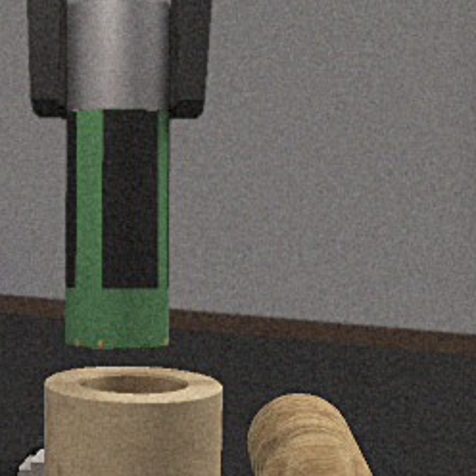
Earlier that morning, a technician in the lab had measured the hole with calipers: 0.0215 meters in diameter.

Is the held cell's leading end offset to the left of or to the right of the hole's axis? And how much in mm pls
left, 3.5 mm
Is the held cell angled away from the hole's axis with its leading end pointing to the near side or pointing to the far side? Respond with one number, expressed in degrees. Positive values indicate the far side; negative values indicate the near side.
-6
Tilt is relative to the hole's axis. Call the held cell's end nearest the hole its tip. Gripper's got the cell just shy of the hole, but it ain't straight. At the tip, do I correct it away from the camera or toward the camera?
Away
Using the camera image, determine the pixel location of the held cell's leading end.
(116, 345)
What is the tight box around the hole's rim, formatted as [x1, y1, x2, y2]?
[80, 372, 185, 393]
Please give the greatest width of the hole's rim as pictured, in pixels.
105 px
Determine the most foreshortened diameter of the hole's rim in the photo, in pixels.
21 px
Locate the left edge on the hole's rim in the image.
(80, 381)
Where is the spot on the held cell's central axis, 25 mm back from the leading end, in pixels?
(117, 223)
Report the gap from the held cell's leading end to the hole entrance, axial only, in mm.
8.0 mm
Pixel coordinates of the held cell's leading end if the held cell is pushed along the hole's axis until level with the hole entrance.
(115, 383)
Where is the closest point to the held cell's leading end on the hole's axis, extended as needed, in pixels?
(133, 344)
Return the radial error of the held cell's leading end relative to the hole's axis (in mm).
3.9 mm
